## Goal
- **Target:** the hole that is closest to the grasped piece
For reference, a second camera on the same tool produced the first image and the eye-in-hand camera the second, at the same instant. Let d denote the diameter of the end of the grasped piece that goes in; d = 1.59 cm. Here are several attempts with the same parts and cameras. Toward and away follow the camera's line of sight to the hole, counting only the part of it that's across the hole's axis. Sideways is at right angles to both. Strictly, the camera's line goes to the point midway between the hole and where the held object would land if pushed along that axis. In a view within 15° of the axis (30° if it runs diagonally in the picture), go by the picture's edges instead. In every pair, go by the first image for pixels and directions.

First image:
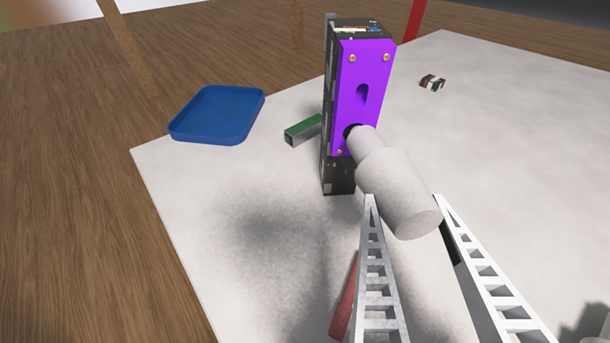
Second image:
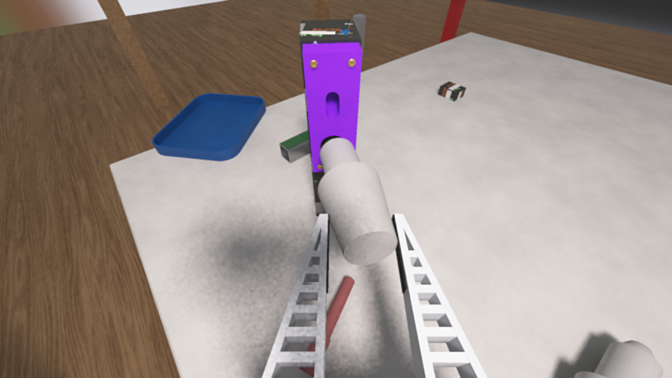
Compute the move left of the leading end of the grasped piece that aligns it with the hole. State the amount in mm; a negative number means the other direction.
+2.0

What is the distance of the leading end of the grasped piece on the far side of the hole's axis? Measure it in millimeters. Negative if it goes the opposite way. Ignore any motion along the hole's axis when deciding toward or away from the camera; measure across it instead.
-2.8

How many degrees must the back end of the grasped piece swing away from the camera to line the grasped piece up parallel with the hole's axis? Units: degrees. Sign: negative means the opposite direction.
+1
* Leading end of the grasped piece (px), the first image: [356, 132]
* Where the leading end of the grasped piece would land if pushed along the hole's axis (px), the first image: [355, 129]

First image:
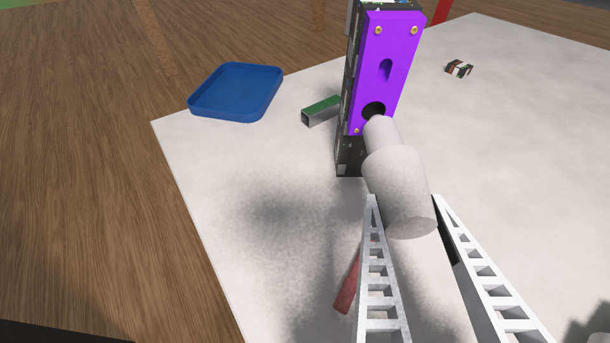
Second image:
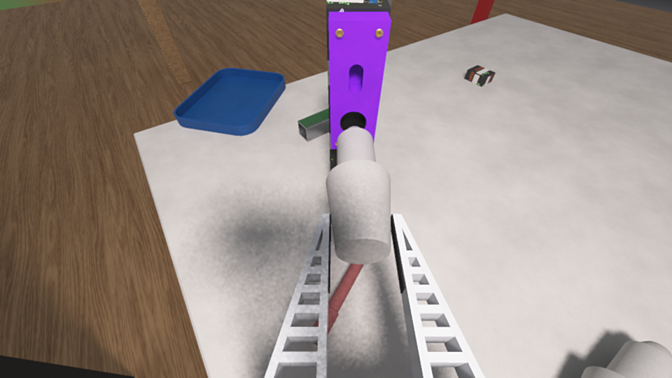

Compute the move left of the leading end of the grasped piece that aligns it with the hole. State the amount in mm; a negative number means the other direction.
+0.1

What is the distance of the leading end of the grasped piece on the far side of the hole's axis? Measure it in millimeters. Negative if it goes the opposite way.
+0.3

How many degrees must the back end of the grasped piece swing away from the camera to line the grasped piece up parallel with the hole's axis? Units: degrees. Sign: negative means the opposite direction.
0
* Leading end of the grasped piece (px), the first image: [376, 120]
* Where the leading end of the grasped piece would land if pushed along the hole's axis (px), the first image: [373, 111]

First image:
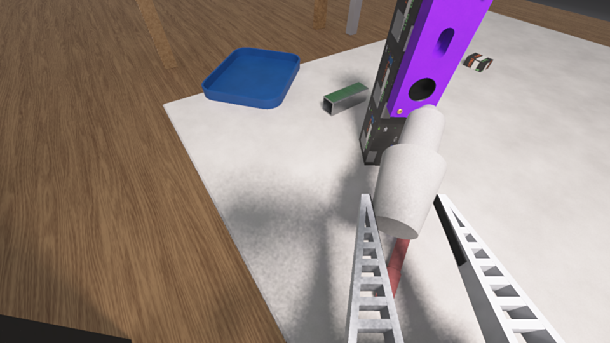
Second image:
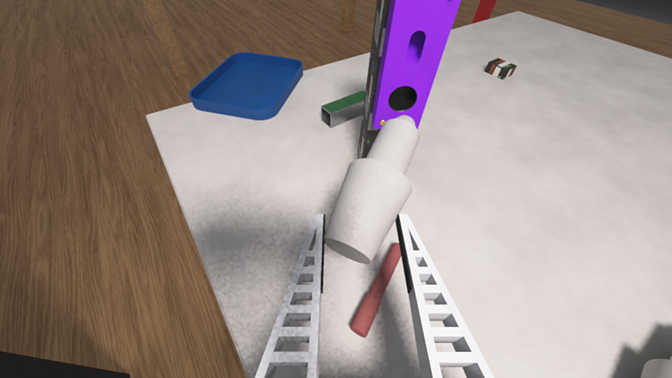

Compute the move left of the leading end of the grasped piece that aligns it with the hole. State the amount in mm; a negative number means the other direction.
-2.7

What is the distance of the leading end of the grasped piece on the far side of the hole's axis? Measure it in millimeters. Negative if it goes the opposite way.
+1.2
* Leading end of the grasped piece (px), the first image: [428, 111]
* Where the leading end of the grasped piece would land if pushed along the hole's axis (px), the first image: [418, 93]
